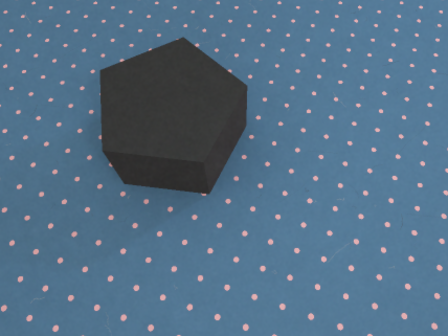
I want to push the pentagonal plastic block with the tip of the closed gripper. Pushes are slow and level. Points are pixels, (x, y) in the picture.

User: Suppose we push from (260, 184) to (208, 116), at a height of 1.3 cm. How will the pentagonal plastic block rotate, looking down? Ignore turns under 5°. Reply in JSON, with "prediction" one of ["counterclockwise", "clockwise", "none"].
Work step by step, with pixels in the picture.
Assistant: In the picture, it goes mostly up.
The center of mass is at (173, 119). Projected to the push's height, it's at (174, 124).
The push's line passes right of the center of mass.
Pushing up, right of the center of mass, turns it counterclockwise.
Answer: {"prediction": "counterclockwise"}
